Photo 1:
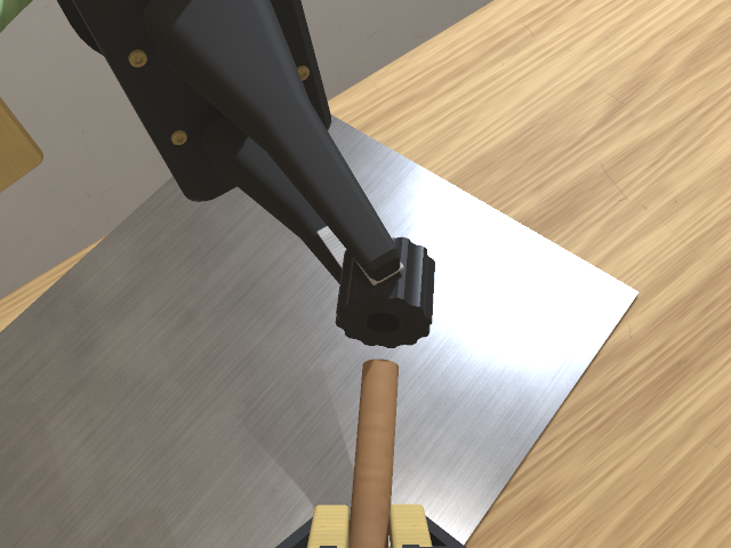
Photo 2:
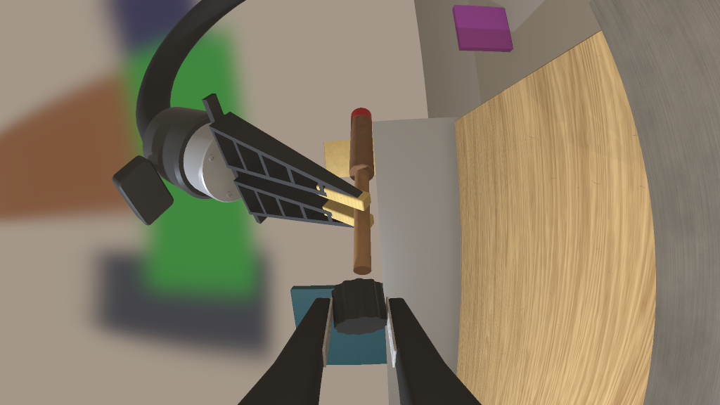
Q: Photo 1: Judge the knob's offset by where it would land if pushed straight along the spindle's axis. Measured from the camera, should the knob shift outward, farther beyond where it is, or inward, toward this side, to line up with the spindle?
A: Outward
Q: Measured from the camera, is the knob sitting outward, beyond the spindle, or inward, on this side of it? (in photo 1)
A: Inward
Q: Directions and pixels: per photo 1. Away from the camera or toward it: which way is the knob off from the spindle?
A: toward
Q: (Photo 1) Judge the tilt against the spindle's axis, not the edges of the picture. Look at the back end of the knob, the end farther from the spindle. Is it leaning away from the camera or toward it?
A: Away
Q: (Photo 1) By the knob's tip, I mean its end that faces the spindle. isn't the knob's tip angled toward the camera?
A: yes
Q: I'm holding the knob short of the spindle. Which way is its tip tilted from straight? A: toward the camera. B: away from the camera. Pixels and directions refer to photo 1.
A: A
